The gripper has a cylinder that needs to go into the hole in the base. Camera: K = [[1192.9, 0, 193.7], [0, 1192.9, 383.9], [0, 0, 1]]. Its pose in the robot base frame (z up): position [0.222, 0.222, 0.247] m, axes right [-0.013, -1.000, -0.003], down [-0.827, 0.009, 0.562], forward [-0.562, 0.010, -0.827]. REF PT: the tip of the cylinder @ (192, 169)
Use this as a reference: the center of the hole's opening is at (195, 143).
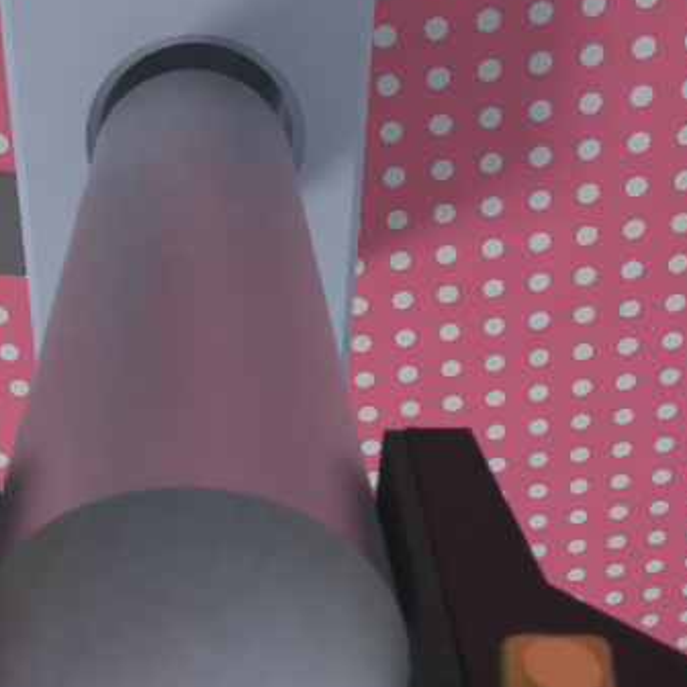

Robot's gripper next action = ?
Swing the cylinder's back end 6.8° away from the camera, pivoting on its leading end. Shift the cylinder 1.8 mm toward the camera. Then push it straight in.

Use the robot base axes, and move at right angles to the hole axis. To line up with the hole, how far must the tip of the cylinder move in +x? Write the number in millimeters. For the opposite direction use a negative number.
+1.8

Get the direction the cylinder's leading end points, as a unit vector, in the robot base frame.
[-0.12, 0.00, -0.99]

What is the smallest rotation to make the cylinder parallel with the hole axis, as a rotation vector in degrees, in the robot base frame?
[0, -7, 0]

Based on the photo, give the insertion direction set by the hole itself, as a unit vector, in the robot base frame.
[0.00, 0.00, -1.00]
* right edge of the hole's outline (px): (292, 143)
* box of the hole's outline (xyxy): [98, 47, 292, 230]
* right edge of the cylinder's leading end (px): (291, 170)
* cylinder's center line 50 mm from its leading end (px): (190, 291)
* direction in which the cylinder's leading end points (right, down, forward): [0.00, -0.46, 0.89]
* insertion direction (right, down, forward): [0.00, -0.56, 0.83]
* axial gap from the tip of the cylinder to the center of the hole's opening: 6.5 mm
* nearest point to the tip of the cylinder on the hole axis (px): (195, 159)
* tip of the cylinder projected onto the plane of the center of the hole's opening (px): (192, 153)
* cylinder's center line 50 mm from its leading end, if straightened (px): (190, 334)
